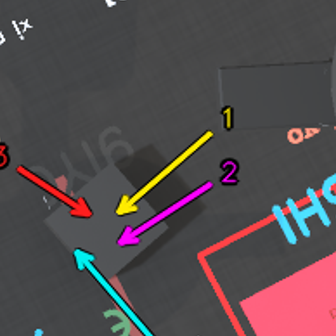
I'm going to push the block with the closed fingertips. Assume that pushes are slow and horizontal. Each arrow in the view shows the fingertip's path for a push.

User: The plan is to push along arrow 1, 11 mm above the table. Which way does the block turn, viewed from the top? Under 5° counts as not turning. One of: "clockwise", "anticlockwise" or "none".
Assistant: none
